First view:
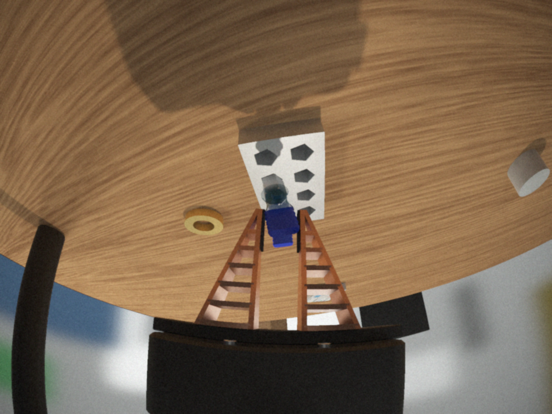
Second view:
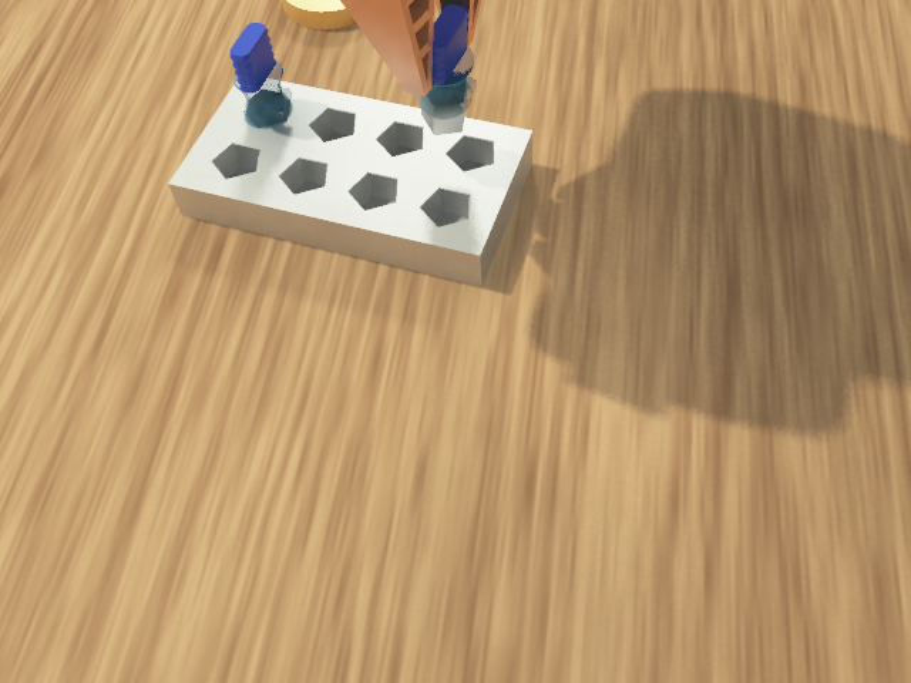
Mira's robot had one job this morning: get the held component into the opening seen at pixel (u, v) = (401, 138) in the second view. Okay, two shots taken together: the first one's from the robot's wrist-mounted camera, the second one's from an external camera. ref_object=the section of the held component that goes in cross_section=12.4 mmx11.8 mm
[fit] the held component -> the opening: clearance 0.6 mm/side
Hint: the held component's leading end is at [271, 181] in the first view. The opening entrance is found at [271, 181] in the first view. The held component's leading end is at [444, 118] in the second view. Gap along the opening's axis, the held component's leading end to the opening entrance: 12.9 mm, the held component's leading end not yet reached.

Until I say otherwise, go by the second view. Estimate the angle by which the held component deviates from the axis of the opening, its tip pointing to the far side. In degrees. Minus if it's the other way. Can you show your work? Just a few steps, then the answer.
If it were straight, the held component would be seen about 47° from end-on
It's seen about 37° from end-on
Its back end leans 47 - 37 = 10° to the near side, so its tip points to the far side
Final answer: 10
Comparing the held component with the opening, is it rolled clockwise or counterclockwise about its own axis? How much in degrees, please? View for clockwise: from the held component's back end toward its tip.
8 degrees clockwise
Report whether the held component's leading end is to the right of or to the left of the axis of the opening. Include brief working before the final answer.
Tip at [444, 118], opening at [401, 138]
Gap along the axis ≈ 12.9 mm
Pushed straight in, it lands at [448, 152]
Its miss has a component of 44.2 px right
Scale that way ≈ 3.53 px/mm
Offset = 44.2 / 3.53 = 12.5 mm
Final answer: Right
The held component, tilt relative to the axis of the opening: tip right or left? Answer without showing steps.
Left
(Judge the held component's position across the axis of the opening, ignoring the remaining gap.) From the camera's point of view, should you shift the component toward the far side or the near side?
The far side
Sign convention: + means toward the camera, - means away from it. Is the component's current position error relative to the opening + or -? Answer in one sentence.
The error is +.
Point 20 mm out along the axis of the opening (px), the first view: [273, 206]
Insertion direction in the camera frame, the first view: [-0.06, -0.83, 0.56]
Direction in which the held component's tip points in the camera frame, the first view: [-0.18, -0.73, 0.66]
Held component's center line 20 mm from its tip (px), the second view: [445, 69]
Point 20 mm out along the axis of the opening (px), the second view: [394, 84]
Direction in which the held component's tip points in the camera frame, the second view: [-0.01, 0.41, 0.91]
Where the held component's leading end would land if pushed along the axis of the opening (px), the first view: [270, 165]
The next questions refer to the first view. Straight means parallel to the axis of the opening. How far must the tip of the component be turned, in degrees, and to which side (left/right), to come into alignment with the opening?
7 degrees, right
